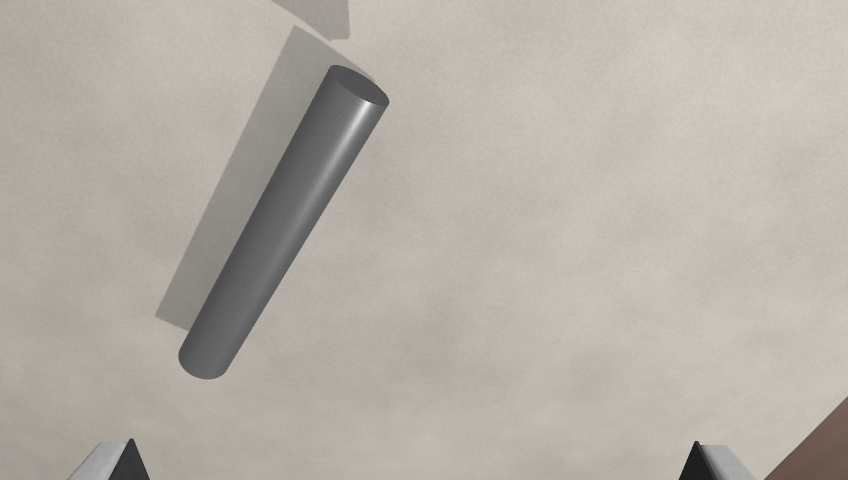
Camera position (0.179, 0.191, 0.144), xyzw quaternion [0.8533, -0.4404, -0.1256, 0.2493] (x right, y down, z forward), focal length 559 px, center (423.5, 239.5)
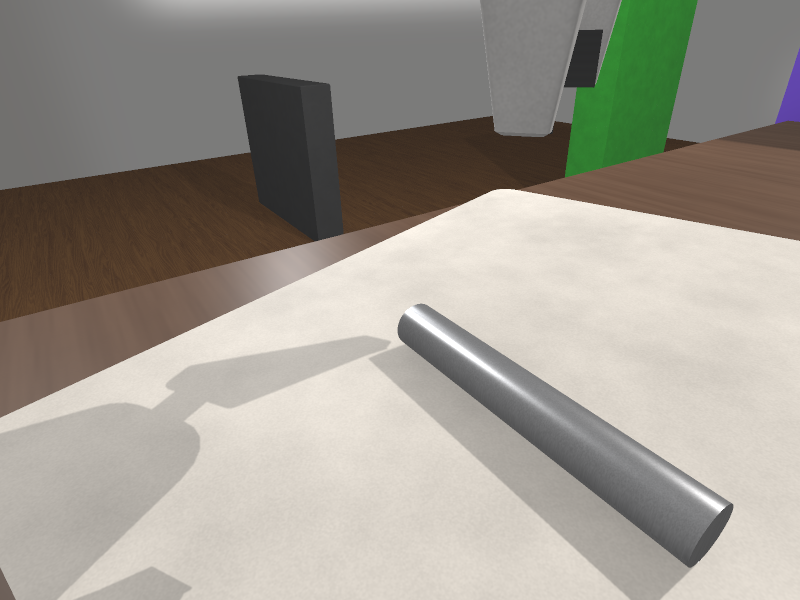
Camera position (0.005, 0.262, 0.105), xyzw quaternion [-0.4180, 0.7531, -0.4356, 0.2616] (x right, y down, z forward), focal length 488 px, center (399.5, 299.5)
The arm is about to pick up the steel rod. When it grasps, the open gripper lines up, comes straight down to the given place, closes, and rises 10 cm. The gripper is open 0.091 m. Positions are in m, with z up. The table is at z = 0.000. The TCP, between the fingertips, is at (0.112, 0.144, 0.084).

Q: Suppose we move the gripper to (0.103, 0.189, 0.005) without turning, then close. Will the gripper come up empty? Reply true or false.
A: false
